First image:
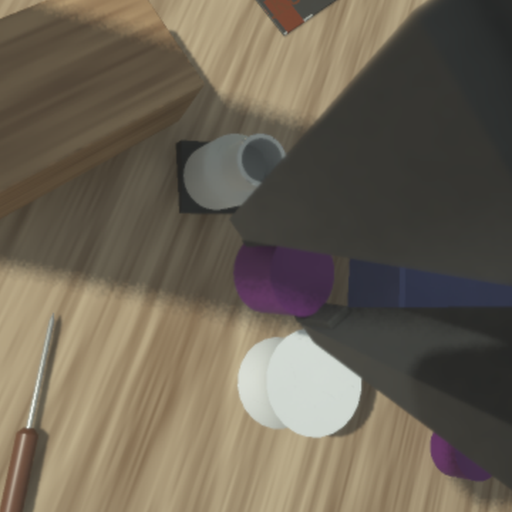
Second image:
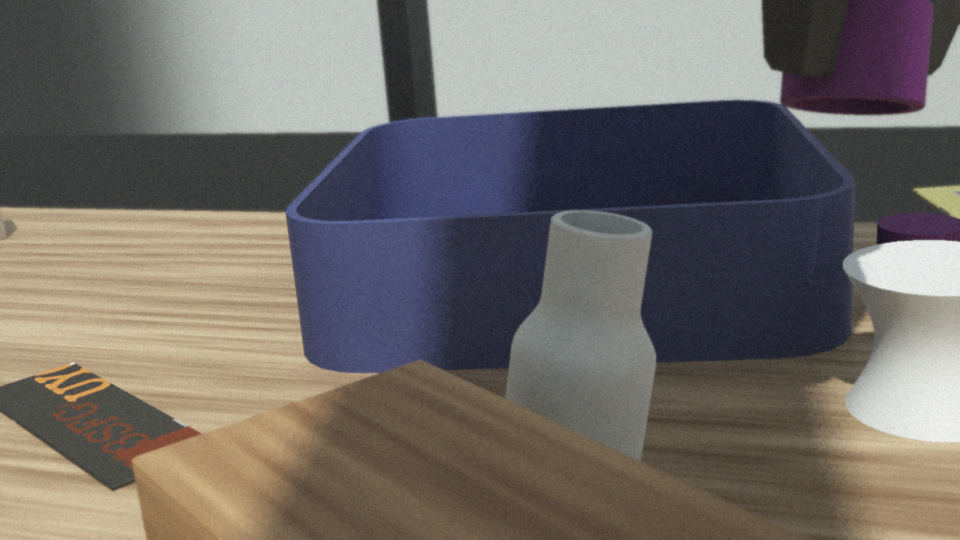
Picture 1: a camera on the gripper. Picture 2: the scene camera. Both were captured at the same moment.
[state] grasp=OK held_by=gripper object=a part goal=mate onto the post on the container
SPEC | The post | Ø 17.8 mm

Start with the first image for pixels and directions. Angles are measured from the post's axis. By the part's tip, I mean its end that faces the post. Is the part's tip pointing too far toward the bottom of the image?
No

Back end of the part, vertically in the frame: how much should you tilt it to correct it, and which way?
2°, up

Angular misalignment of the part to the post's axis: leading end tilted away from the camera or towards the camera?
Towards

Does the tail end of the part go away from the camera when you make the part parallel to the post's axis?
No

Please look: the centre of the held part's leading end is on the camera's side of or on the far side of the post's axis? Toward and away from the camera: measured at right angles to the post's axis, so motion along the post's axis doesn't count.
Camera's side

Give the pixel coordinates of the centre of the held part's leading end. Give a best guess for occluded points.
(265, 272)

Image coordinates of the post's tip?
(262, 160)

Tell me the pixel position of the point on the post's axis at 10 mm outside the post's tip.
(274, 155)

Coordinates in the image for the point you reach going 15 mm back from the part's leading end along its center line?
(300, 273)

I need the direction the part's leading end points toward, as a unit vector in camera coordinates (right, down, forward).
[-0.61, 0.06, 0.79]

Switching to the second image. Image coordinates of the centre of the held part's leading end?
(851, 106)

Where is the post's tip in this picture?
(601, 222)

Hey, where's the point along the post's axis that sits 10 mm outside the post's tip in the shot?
(609, 166)

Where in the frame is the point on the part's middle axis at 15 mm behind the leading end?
(858, 14)

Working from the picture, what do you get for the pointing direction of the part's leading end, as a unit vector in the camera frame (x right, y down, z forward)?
[-0.07, 1.00, 0.02]

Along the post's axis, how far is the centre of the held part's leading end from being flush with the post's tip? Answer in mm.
25.5 mm

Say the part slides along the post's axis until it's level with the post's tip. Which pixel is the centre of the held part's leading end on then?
(821, 255)

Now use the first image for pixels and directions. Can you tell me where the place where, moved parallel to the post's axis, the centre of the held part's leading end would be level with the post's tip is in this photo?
(234, 270)

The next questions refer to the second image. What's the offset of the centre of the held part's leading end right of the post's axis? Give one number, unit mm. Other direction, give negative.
37.5

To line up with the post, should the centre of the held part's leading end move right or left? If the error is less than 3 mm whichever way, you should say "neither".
Left
